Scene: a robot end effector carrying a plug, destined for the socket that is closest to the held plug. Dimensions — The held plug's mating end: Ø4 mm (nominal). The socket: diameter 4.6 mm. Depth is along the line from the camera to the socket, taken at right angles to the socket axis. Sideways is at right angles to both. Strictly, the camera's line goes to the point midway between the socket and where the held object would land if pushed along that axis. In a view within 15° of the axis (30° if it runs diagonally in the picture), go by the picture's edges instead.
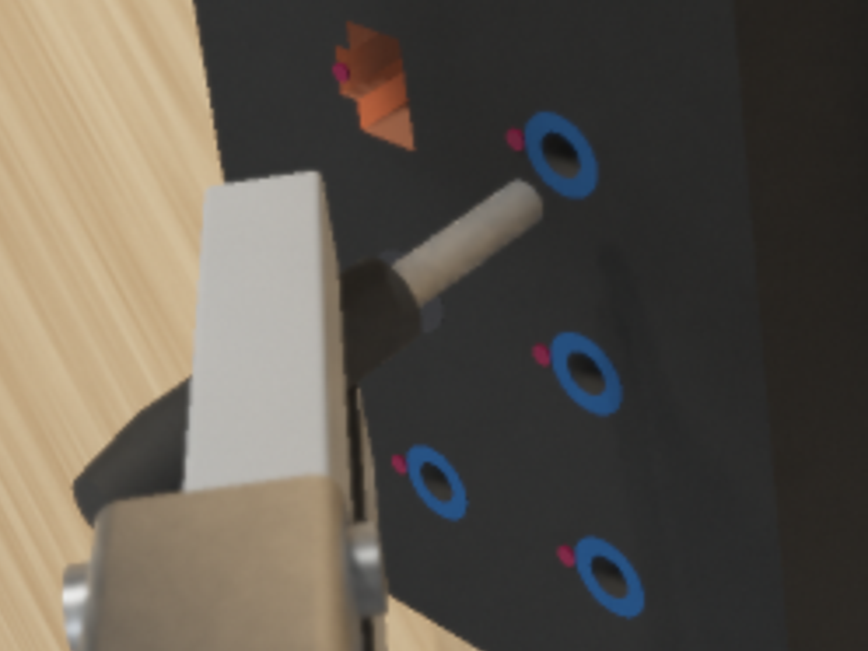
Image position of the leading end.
(529, 198)
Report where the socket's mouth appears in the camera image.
(560, 155)
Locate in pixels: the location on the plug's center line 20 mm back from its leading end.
(369, 312)
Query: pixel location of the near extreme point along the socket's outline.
(573, 145)
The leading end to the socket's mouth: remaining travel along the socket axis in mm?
7.1 mm
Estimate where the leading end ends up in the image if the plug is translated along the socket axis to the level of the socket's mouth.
(582, 161)
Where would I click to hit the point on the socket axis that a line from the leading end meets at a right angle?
(508, 191)
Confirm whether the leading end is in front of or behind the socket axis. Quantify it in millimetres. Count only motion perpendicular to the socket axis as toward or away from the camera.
2.0 mm in front
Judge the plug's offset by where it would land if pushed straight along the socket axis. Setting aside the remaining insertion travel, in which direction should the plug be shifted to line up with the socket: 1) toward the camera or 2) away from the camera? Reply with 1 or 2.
2
